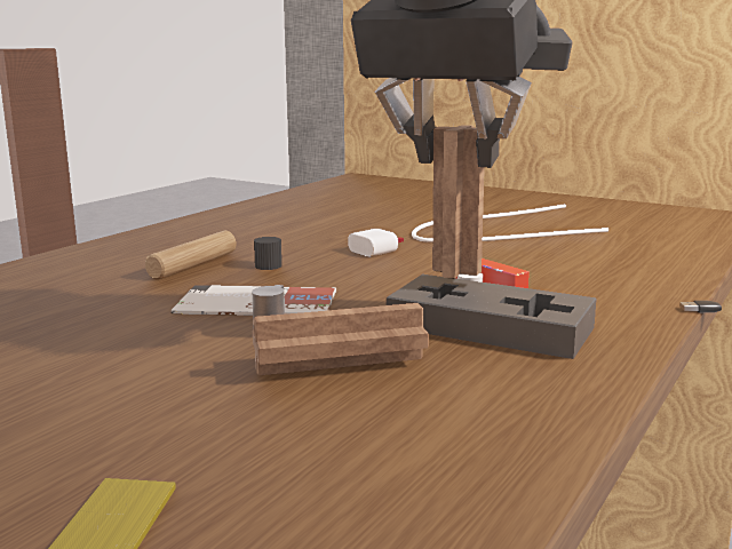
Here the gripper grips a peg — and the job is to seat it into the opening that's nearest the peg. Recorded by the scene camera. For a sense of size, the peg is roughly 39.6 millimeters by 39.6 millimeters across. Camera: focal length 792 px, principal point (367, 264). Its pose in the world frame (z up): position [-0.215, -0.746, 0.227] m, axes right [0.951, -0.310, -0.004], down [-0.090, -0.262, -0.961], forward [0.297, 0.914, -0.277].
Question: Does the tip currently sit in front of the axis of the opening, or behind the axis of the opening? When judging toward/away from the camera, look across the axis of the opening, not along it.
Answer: Behind
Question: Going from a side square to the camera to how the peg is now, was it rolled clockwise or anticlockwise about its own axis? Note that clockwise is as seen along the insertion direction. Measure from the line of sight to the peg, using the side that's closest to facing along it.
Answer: Clockwise
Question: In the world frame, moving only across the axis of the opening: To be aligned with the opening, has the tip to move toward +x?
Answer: No
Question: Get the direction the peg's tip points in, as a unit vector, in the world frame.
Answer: [0.01, 0.00, -1.00]
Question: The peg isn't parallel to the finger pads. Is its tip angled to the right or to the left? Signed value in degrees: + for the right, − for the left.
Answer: 0.3
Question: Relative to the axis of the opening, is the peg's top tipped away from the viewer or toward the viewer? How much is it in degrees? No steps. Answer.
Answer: Toward, 0.3°
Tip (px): (456, 272)
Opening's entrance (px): (442, 290)
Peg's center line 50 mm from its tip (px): (457, 214)
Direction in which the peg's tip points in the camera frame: [0.01, 0.96, 0.28]
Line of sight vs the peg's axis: 73.2°
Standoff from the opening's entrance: 10 mm
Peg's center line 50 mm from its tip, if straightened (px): (458, 214)
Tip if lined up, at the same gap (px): (442, 279)
